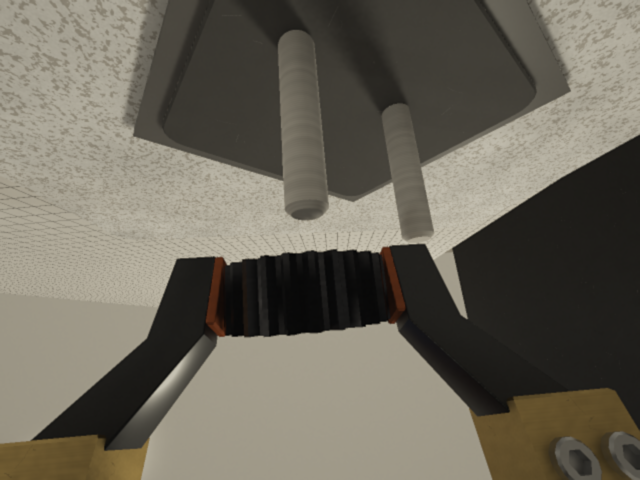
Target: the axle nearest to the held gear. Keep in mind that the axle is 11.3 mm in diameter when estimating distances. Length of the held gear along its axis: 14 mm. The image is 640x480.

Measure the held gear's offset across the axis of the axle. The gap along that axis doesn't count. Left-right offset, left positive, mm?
1.5 mm

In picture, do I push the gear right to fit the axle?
Yes

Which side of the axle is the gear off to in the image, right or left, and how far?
Left, 1.5 mm

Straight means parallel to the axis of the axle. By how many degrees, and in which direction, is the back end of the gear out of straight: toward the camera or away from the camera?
5°, away from the camera
